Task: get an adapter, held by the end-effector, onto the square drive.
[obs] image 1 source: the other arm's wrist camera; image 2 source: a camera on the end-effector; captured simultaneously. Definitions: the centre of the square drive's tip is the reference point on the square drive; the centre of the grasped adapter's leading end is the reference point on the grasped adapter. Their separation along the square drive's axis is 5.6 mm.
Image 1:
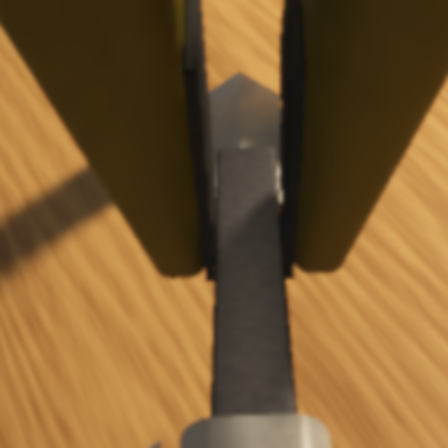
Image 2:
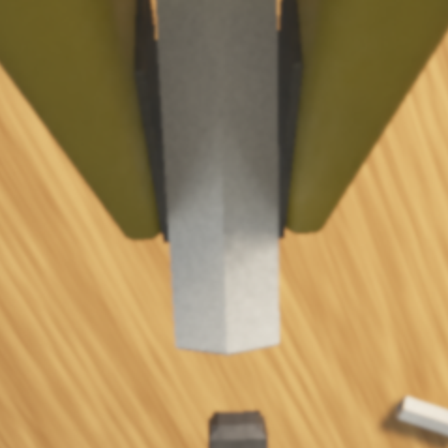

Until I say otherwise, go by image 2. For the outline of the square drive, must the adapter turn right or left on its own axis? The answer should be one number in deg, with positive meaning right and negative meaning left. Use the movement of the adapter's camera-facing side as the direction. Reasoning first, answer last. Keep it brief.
Across its leading end, its midline runs from (177, 341) to (276, 338)
Matched to the square drive, that would run from (177, 341) to (276, 338)
So it's rolled about 0°
Final answer: 0

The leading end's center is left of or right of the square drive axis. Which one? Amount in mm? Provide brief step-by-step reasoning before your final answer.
Leading end at (226, 339), square drive at (236, 418)
Gap along the axis ≈ 5.6 mm
Pushed straight on, it lands at (228, 383)
Its miss has a component of 7.4 px left
Scale that way ≈ 8.6 px/mm
Offset = 7.4 / 8.6 = 0.9 mm
Final answer: Left, 0.9 mm

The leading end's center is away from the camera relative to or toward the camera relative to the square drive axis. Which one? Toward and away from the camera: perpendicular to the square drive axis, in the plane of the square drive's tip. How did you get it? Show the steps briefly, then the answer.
Image 2: leading end at (226, 339), square drive at (236, 418)
Image 1: leading end at (242, 239), square drive at (247, 170)
Let g be the gap along the axis, d the offset away from image 2's camera, and s the offset to the right in image 2
s ≈ -0.9 mm
In image 2 it looks 9.5 mm out along the axis: 0.93 g + 0.37 d = 9.5
In image 1 it looks -8.2 mm out along the axis: 0.42 g - 0.91 d = -8.2
Solving: g = 5.6 mm, d = 11.6 mm
Final answer: Away
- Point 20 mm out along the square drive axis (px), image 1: (245, 101)
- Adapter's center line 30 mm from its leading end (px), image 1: (241, 139)
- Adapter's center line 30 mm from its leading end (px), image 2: (218, 68)
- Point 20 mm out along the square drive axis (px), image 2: (231, 228)
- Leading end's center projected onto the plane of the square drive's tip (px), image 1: (242, 262)
